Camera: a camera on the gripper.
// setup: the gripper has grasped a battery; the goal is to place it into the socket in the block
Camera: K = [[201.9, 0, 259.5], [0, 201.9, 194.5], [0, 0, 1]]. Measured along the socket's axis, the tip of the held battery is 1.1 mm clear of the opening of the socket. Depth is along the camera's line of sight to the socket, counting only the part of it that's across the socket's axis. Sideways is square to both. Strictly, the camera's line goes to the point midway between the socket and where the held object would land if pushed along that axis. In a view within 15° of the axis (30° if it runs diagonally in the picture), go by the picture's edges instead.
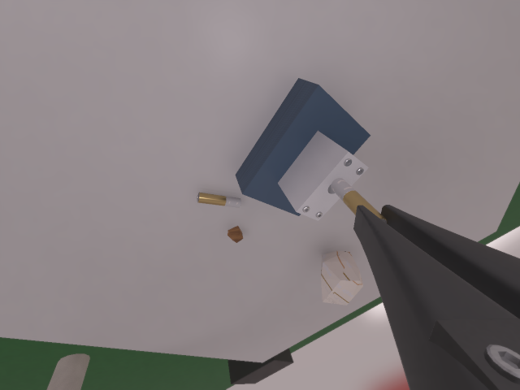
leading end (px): (337, 184)
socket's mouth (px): (334, 187)
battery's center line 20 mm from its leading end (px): (353, 200)
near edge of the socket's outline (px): (331, 184)
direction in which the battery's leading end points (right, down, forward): [-0.19, -0.55, 0.81]
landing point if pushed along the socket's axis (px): (336, 183)
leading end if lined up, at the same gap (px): (335, 188)

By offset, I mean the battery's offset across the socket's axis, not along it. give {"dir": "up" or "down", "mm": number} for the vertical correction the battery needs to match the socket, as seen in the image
{"dir": "down", "mm": 3.0}

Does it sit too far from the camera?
No.

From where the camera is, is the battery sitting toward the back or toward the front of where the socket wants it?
front

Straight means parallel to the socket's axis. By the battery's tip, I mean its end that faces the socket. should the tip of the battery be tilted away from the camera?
no
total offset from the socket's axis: 3.9 mm
